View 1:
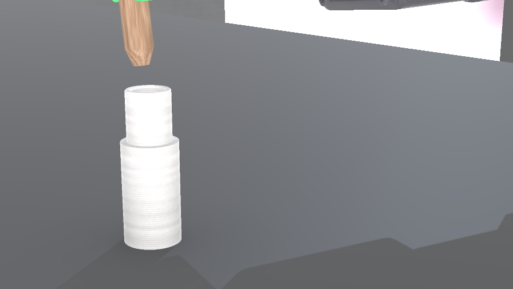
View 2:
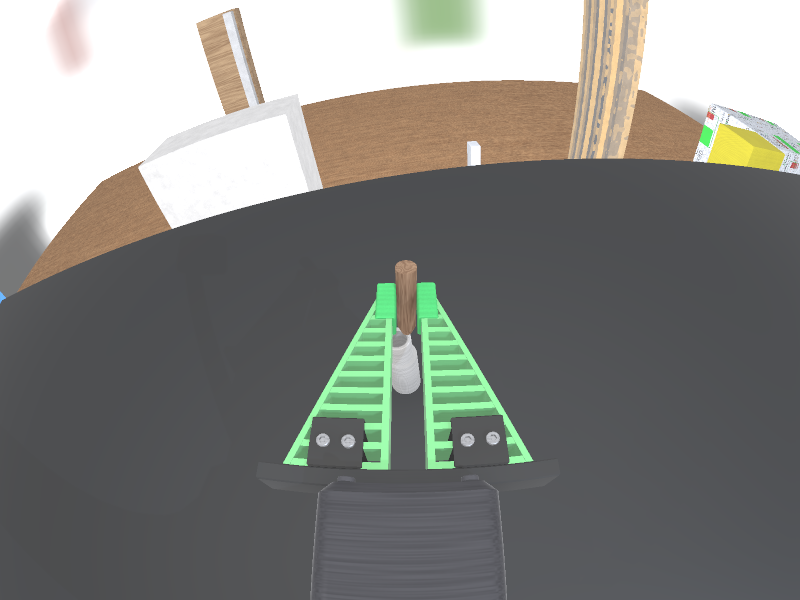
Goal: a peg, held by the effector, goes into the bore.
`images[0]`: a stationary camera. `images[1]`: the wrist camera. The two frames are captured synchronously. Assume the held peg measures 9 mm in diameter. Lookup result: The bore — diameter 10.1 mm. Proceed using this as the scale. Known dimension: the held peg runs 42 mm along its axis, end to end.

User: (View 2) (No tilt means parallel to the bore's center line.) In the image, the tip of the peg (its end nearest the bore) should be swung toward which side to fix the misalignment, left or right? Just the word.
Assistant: right
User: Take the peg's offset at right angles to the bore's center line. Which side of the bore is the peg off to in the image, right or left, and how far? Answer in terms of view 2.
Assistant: Right, 5.5 mm
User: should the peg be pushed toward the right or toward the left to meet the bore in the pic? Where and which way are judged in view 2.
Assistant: toward the left
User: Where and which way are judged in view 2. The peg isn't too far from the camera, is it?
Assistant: No, it isn't.
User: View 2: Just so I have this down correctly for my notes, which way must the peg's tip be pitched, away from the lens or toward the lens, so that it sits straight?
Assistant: Away
